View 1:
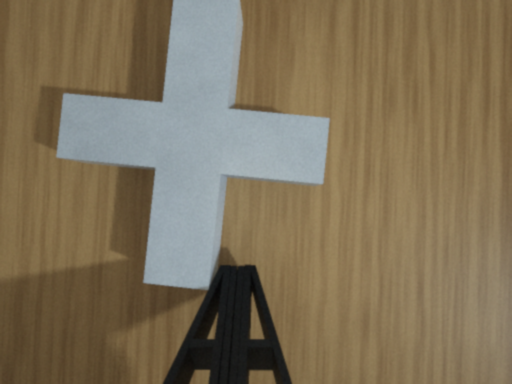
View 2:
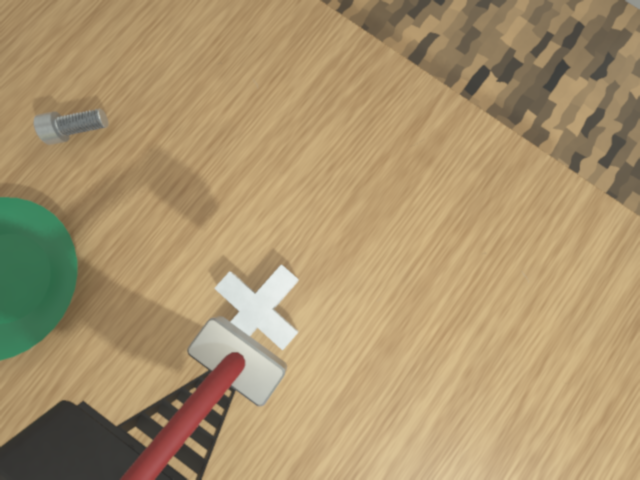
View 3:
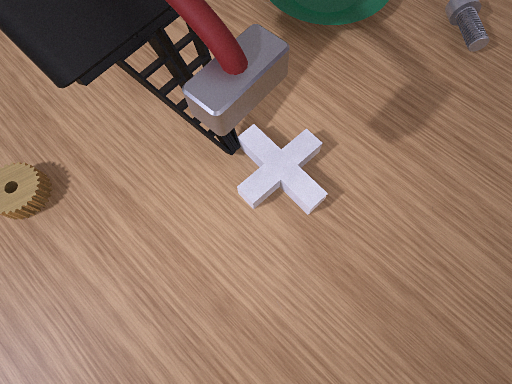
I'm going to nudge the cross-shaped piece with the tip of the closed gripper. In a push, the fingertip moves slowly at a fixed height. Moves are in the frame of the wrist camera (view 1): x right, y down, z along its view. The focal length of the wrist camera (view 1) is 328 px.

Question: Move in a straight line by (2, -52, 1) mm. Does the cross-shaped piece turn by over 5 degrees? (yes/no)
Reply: yes

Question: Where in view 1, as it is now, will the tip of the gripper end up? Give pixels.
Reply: (243, 129)
